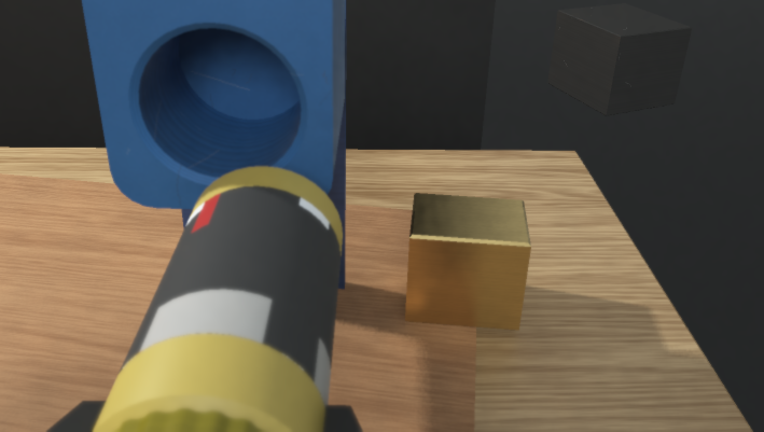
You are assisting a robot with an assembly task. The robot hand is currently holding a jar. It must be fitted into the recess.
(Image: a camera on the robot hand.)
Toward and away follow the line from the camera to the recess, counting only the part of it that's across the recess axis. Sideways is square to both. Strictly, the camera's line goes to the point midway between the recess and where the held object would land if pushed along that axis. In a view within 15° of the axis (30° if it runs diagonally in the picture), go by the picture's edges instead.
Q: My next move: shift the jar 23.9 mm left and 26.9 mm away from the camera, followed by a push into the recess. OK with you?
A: No. That move goes the wrong way. Move the jar 23.9 mm left and 26.9 mm toward the camera. Then push it straight in.
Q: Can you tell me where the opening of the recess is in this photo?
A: [218, 109]
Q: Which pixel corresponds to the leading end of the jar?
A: [268, 229]
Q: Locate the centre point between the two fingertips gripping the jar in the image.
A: [219, 408]
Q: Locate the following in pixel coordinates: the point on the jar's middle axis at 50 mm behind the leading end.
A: [236, 350]
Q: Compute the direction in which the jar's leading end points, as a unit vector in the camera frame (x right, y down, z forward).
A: [0.00, -0.46, 0.89]
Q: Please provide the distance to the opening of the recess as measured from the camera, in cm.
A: 19.8 cm
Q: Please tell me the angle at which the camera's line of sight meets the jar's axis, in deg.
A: 33 degrees
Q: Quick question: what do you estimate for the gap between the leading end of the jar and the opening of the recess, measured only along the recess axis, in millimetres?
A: 5.0 mm
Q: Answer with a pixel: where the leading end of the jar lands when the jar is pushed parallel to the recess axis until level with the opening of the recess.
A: [270, 220]
